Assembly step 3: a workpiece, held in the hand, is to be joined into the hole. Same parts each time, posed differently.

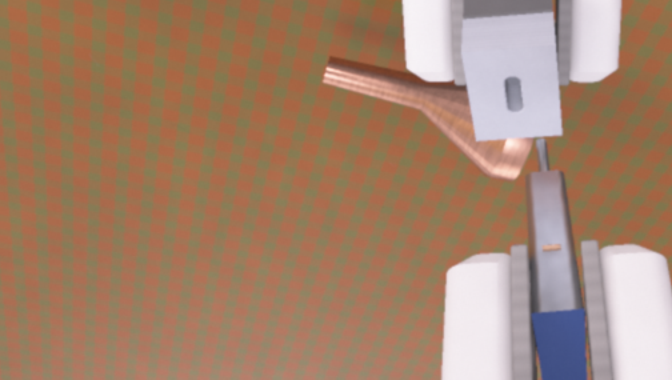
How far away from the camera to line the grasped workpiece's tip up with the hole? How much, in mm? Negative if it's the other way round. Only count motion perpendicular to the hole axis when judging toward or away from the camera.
-1.2
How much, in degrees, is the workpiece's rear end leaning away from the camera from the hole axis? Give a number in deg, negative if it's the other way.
8
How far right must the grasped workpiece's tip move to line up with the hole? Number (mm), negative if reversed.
-2.9
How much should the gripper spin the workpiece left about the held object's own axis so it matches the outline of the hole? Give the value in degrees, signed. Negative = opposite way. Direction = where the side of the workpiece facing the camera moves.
0
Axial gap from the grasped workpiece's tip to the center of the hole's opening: 7.4 mm

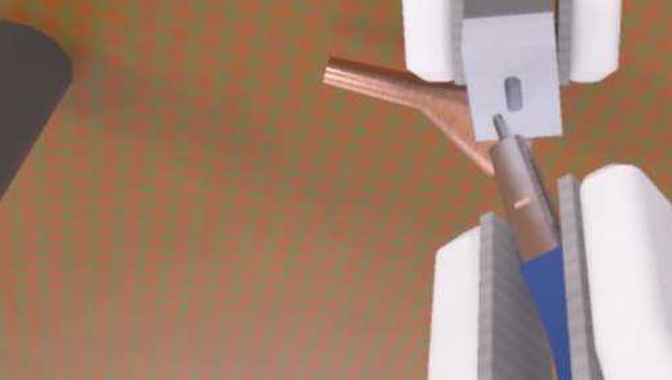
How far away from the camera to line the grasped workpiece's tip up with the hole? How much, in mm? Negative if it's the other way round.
-1.0
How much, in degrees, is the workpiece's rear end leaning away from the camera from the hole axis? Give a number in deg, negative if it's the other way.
0
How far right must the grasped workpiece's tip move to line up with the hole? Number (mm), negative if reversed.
1.3
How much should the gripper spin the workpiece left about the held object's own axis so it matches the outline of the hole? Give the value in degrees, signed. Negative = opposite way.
-17
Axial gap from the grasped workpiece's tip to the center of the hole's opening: 3.8 mm

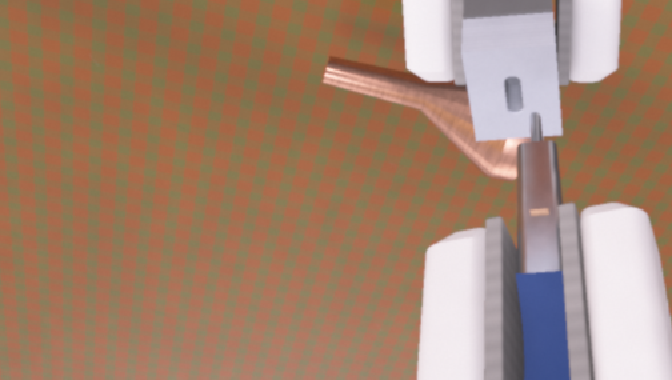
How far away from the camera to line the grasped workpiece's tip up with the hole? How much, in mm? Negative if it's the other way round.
1.6
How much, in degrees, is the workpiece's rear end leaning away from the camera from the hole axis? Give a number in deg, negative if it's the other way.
3
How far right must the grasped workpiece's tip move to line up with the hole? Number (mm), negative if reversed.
-2.3
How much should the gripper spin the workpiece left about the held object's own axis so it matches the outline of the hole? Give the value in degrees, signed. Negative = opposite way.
0
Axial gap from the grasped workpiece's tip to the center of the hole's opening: 6.4 mm
